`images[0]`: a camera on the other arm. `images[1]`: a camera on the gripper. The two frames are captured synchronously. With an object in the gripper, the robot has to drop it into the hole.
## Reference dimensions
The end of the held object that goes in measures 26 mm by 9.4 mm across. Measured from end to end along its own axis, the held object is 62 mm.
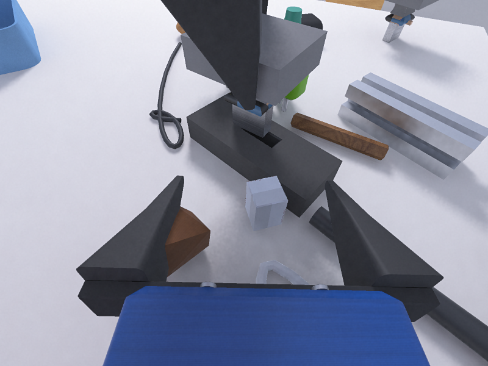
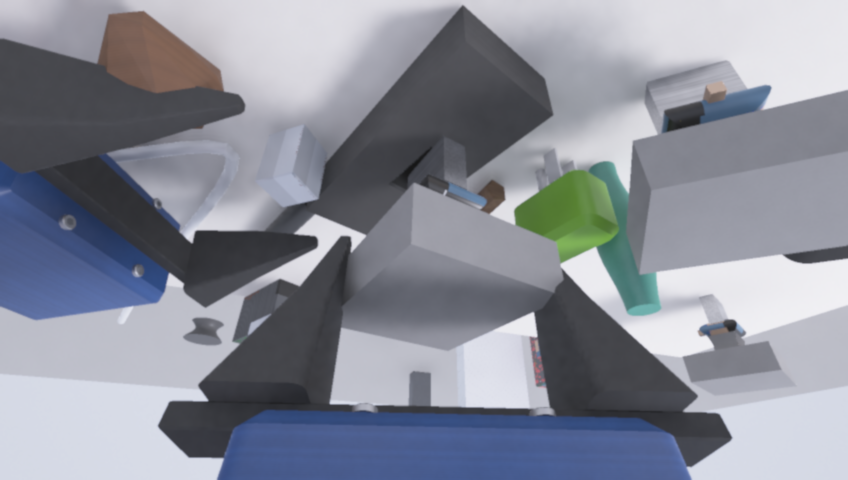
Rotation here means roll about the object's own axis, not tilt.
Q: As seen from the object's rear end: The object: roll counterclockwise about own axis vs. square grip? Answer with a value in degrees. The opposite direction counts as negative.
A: -29
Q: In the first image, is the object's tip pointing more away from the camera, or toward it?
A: Away
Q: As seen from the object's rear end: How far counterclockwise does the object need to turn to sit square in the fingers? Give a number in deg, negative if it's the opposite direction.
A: 29
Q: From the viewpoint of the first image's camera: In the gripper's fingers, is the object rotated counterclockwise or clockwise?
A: Clockwise
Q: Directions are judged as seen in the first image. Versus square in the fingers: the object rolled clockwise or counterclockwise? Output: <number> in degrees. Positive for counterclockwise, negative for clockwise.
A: -29
